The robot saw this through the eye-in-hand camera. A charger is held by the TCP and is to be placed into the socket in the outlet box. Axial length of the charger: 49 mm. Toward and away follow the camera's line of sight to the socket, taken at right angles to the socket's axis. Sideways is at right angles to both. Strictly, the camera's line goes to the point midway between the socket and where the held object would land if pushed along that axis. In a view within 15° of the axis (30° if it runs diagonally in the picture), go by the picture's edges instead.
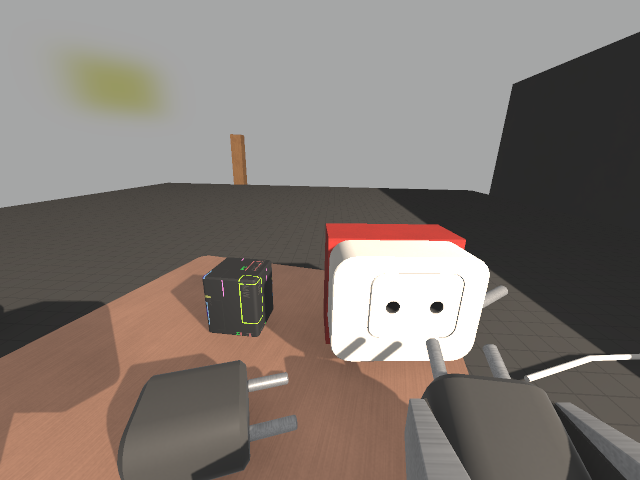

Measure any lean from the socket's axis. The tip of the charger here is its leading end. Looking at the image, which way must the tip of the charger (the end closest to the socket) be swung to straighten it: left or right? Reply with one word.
left
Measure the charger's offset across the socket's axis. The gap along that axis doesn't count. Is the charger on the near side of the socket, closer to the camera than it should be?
No
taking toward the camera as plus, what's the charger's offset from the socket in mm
-5.2 mm
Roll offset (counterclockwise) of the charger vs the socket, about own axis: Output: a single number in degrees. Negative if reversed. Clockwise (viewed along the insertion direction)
1
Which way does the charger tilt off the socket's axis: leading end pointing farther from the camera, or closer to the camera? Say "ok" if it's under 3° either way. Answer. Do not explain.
closer
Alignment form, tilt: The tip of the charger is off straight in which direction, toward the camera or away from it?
The tip is off straight by 11° toward the camera.
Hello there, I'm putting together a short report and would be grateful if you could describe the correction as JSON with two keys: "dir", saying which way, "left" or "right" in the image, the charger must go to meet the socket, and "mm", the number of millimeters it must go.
{"dir": "left", "mm": 5.7}
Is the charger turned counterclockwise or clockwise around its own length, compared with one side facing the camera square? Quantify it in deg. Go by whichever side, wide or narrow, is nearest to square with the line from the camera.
26° clockwise
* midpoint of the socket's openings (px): (414, 307)
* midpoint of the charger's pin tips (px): (460, 343)
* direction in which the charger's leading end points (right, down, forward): [0.12, -0.61, 0.78]
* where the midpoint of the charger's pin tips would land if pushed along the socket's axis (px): (432, 308)
